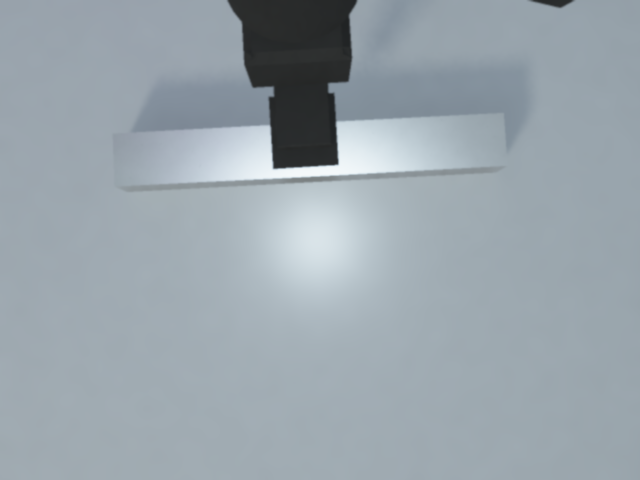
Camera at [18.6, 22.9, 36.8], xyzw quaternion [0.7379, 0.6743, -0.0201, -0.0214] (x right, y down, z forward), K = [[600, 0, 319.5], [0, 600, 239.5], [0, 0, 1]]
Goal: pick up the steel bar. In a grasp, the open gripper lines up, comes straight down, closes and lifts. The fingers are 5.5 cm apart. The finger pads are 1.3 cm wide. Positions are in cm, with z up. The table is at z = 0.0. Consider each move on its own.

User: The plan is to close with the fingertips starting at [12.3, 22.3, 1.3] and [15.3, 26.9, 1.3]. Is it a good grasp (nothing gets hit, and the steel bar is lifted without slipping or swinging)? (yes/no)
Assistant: no

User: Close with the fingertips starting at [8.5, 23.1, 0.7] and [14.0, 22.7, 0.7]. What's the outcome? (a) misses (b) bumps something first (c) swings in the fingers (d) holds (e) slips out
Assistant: d

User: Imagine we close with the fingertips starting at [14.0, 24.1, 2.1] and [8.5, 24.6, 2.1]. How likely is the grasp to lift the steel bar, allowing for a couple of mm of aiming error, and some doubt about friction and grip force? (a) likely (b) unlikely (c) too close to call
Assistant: c
